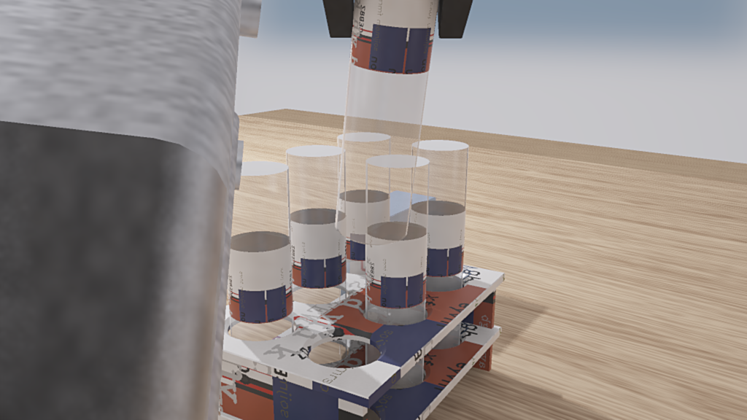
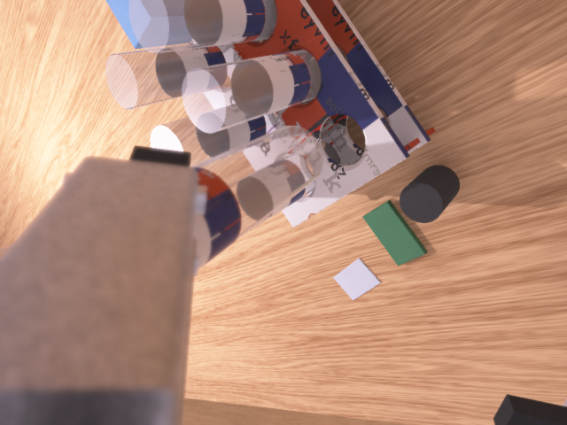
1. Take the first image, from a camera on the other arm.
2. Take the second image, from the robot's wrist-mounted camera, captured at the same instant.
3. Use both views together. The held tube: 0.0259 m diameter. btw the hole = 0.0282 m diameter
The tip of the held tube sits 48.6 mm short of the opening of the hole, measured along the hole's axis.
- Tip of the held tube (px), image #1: (371, 230)
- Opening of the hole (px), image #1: (344, 347)
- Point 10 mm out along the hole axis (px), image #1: (344, 323)
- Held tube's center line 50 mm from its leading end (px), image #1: (386, 93)
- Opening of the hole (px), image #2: (339, 141)
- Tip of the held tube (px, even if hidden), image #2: (295, 156)
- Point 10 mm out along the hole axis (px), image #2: (329, 147)
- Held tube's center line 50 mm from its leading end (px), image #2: (224, 198)
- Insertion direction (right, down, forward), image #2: [0.60, -0.39, 0.69]
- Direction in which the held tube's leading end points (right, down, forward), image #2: [0.47, -0.38, 0.79]
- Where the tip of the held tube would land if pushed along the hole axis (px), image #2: (351, 128)
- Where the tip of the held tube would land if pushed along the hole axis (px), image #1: (370, 352)
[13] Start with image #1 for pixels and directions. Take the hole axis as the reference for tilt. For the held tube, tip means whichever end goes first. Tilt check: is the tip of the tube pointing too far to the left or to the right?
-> left
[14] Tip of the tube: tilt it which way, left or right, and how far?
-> 5° to the right
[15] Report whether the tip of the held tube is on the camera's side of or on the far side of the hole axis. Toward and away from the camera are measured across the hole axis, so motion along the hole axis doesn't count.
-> Camera's side
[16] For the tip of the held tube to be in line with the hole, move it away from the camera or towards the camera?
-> Away
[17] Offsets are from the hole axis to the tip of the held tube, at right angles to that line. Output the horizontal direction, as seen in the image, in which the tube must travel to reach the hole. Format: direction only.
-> left
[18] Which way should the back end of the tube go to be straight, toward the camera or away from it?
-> Away from the camera, by 8°.
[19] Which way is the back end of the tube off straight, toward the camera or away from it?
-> Toward the camera, by 8°.
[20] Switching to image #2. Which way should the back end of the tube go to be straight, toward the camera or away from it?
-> Away from the camera, by 9°.
